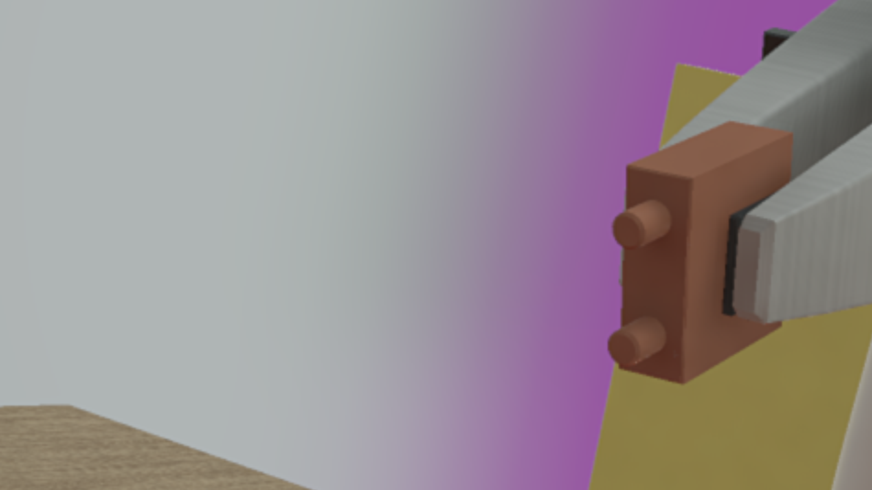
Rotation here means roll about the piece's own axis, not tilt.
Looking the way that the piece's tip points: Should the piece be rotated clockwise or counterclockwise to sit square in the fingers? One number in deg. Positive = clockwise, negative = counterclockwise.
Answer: -2
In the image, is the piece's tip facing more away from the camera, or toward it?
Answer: toward
